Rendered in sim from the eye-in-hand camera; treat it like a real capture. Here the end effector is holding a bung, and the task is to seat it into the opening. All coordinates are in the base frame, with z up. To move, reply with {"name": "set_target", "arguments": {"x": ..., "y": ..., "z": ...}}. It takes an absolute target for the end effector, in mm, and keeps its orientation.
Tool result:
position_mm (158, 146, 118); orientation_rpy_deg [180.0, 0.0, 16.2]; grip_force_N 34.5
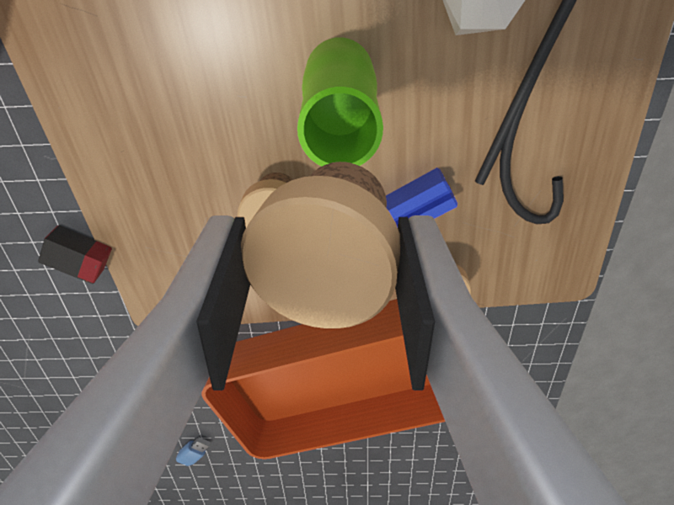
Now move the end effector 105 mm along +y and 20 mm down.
{"name": "set_target", "arguments": {"x": 158, "y": 251, "z": 98}}
